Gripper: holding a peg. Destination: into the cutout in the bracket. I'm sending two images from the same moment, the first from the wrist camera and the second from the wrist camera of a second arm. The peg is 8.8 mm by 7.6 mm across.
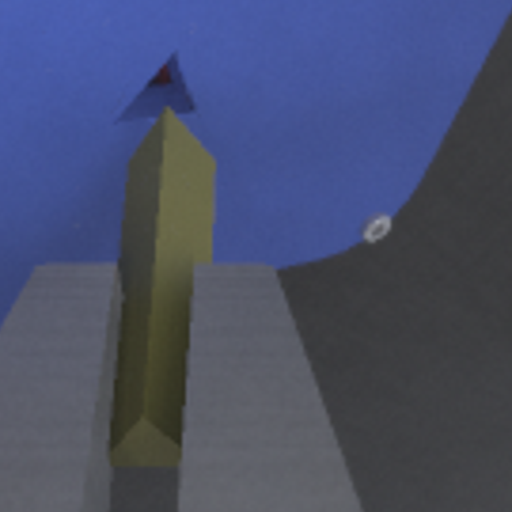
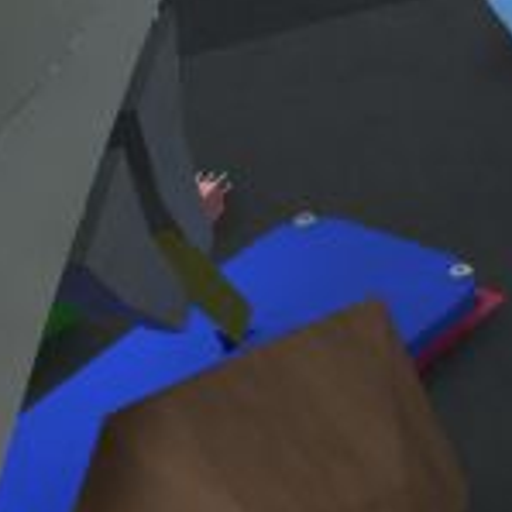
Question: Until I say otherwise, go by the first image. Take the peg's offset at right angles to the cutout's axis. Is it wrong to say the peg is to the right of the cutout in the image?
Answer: Yes

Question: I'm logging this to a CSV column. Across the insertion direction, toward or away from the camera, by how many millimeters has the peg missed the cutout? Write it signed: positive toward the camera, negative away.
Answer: -1

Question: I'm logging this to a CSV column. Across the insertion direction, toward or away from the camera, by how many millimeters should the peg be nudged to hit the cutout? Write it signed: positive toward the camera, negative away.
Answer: 1

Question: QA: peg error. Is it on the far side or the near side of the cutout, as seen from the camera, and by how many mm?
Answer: Far side, 1 mm

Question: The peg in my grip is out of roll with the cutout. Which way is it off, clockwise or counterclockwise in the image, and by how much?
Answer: Counterclockwise, by 19°.

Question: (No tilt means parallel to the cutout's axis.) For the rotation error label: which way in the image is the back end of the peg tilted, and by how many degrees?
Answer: Left, 27°

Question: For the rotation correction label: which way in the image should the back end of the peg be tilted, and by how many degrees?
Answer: Right, 27°

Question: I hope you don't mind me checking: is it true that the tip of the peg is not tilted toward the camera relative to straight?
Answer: Yes

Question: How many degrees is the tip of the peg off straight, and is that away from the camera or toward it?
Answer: 15°, away from the camera
